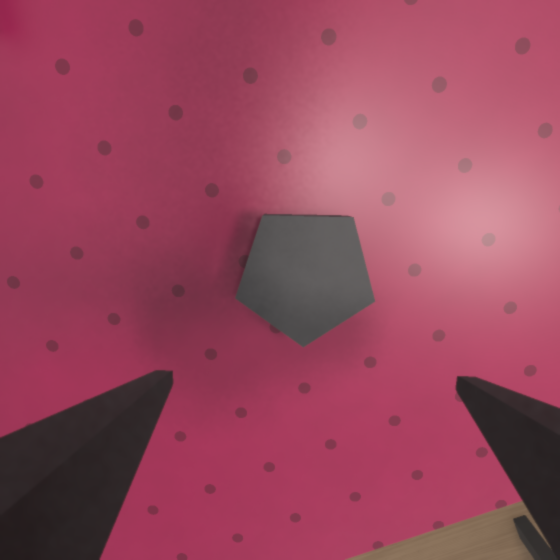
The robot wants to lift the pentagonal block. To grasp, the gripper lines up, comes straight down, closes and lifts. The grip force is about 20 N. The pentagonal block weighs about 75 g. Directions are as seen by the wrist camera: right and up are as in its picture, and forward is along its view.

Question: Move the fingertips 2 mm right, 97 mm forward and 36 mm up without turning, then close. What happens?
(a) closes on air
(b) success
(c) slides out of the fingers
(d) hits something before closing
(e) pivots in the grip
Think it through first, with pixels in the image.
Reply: Open fingertips: [224, 272] and [380, 274]
Their height above the table: 6 mm
Way in: clear.
The fingers overlap it by 15 mm from their tips.
Width at the pads: 73 mm
Once gripped, the pads press on it about 20° from head-on.
Weight: about 75 g
Center of mass: [304, 273], 2 mm horizontally from the middle of where it's gripped
The pads can hold that.
Answer: b

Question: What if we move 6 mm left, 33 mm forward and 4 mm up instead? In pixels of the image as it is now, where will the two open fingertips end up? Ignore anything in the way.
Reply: [183, 345] and [404, 349]

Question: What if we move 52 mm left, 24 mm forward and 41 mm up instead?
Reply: [59, 255] and [292, 259]
